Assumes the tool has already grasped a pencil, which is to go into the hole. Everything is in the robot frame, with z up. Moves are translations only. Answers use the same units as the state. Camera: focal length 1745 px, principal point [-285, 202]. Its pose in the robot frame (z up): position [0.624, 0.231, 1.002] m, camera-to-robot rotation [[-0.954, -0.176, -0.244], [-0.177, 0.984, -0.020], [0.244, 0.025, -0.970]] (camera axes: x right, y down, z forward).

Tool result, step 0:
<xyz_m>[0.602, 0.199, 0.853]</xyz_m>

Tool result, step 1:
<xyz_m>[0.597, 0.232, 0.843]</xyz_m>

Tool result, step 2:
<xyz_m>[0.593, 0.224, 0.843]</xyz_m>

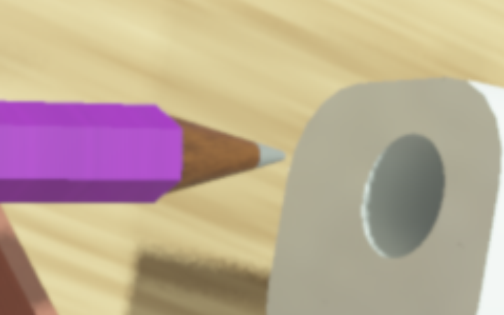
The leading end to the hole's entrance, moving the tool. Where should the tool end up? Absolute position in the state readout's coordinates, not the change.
[0.577, 0.225, 0.841]
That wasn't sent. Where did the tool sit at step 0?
[0.602, 0.199, 0.853]
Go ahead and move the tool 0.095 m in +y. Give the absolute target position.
[0.593, 0.319, 0.843]
